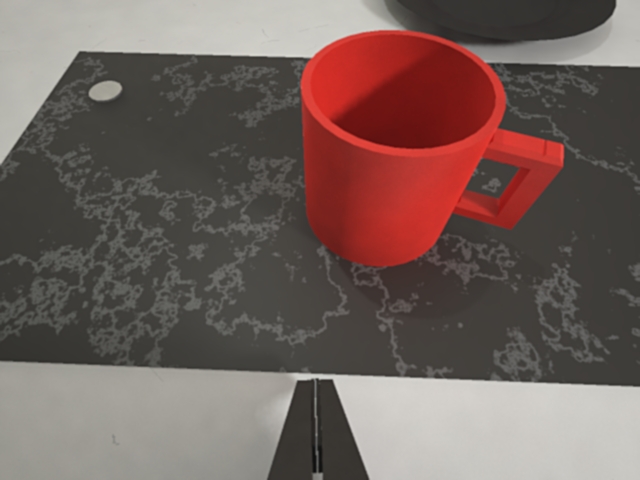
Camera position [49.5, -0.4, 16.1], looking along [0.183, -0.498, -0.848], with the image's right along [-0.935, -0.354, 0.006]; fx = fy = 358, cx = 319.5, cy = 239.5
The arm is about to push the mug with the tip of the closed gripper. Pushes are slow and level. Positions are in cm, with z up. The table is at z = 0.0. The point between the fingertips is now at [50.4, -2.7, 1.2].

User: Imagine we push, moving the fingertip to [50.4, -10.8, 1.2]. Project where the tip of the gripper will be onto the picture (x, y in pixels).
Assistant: [374, 227]

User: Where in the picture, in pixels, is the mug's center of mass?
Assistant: [395, 168]

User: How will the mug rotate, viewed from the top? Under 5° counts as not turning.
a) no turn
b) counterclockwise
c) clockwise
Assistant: a
